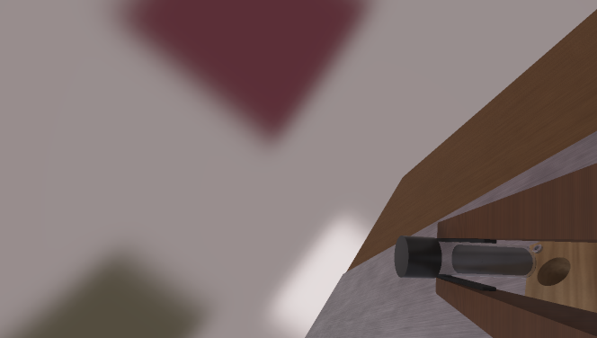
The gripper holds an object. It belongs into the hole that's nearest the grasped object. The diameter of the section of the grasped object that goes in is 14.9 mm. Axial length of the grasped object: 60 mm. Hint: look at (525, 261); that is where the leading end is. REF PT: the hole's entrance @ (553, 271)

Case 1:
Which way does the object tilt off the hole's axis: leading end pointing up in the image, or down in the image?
up

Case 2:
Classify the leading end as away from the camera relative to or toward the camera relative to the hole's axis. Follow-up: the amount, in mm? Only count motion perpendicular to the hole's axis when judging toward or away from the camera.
5.0 mm away

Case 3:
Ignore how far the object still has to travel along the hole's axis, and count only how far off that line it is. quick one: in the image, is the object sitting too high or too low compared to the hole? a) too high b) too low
b

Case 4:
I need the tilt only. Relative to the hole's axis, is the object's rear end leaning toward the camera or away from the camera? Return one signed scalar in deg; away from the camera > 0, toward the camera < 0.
-15
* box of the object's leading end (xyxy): [515, 247, 536, 276]
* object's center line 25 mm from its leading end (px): (476, 259)
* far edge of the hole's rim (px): (544, 264)
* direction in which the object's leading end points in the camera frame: [0.98, 0.07, 0.18]
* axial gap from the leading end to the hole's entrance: 9.3 mm
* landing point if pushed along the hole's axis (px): (539, 273)
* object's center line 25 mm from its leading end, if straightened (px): (485, 228)
